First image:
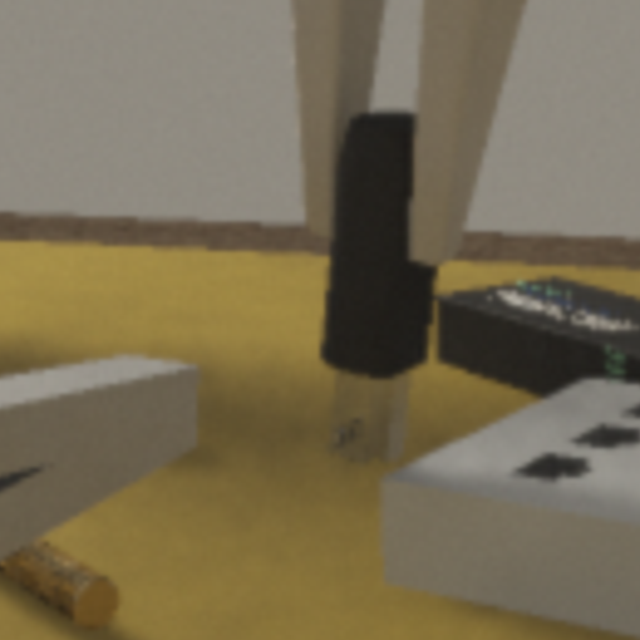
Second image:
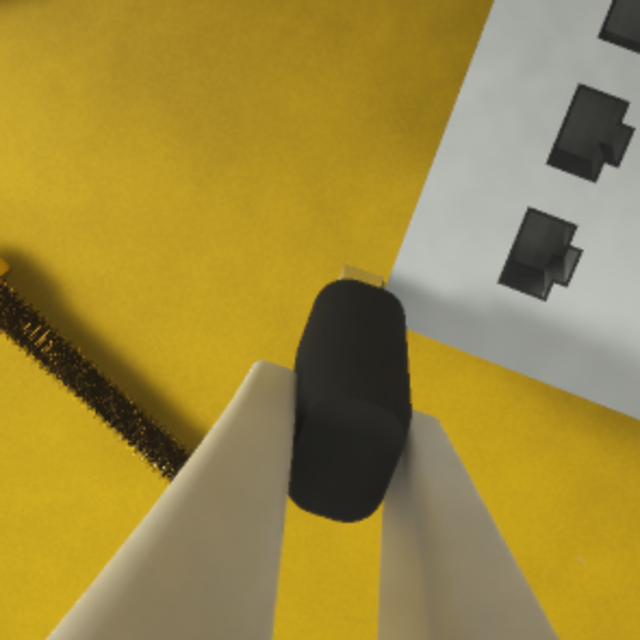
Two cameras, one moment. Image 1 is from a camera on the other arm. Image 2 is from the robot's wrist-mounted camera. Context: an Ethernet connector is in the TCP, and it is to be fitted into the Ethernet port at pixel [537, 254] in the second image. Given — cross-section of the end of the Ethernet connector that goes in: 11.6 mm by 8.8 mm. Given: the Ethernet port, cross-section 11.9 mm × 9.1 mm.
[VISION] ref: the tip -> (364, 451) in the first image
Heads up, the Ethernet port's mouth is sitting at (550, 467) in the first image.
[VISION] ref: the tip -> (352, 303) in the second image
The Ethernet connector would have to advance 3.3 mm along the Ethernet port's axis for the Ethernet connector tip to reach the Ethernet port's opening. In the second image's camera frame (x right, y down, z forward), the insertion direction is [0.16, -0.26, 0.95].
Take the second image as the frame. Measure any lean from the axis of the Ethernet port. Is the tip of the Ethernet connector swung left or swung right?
It's swung left.
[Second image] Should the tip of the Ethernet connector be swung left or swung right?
It should be swung right.
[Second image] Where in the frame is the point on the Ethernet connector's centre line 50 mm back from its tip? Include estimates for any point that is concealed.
(344, 445)
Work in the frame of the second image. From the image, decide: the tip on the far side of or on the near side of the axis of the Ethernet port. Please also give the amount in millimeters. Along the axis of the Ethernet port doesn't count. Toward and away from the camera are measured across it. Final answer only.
Far side, 15.5 mm
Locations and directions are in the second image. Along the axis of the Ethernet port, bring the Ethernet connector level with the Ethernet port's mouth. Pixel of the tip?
(355, 297)
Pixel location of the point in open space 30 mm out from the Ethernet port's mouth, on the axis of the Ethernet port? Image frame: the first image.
(546, 280)
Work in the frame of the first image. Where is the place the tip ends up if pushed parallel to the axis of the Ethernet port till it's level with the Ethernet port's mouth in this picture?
(365, 471)
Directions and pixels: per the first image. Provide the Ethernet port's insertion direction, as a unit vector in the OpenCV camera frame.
[0.03, 1.00, 0.06]
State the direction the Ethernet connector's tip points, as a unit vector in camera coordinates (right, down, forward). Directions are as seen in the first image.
[-0.08, 0.99, 0.15]
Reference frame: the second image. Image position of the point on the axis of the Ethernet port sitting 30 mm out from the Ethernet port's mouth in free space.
(534, 311)
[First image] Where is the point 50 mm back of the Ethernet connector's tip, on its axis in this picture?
(395, 145)
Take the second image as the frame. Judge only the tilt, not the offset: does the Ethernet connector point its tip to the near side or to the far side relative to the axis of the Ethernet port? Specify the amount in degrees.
0 degrees
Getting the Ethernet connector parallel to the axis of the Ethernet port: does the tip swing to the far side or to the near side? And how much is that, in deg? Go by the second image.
0 degrees
